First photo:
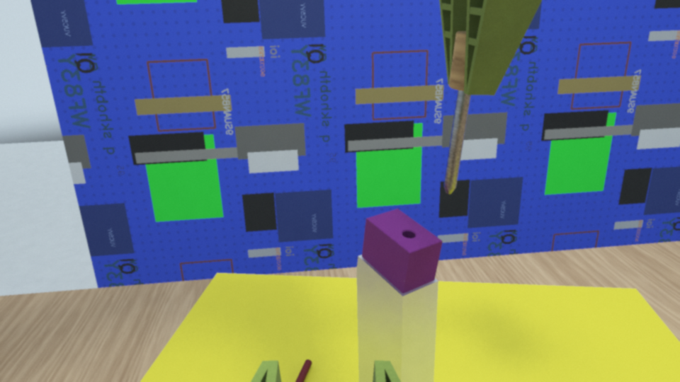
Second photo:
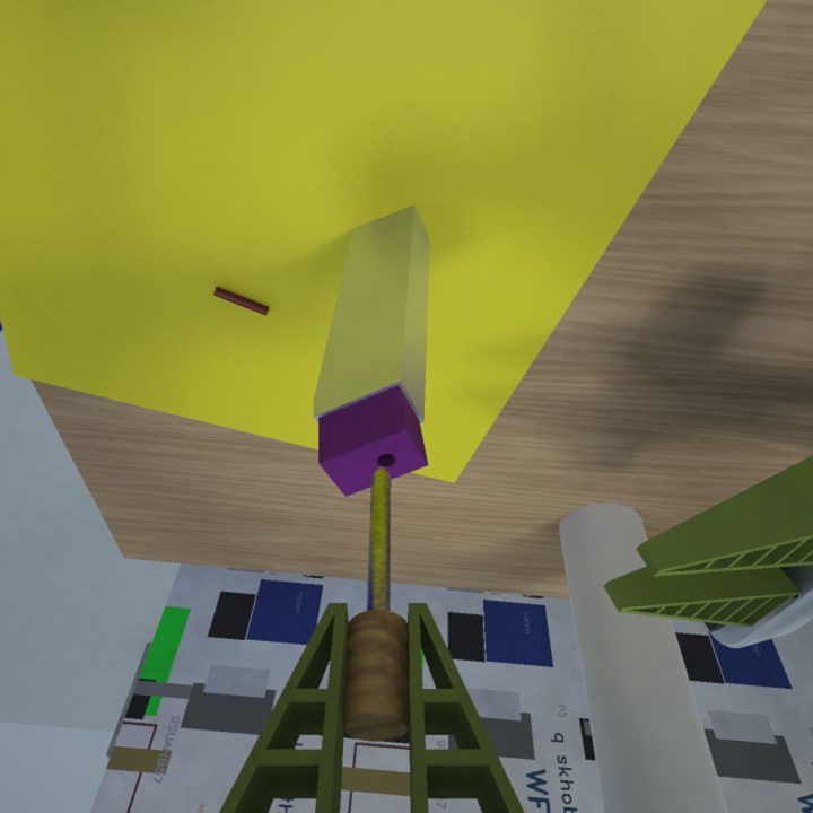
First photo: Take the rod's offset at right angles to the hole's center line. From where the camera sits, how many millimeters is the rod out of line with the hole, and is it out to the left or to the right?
12.4 mm, to the right
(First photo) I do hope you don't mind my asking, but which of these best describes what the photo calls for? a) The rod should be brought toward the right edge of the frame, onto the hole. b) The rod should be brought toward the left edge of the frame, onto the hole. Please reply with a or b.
b
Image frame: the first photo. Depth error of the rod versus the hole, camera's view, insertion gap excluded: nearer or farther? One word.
farther
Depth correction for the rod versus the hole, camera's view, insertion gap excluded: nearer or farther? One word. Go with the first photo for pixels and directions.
nearer
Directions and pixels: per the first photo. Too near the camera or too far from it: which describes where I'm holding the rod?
Too far from it.
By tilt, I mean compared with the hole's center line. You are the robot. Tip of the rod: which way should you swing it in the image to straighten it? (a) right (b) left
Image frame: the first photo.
b
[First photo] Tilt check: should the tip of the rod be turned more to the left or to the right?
left
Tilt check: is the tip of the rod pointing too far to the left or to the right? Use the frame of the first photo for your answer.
right
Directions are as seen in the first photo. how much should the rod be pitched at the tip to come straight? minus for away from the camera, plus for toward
-5°
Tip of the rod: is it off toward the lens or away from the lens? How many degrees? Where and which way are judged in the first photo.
Toward the lens, 5°
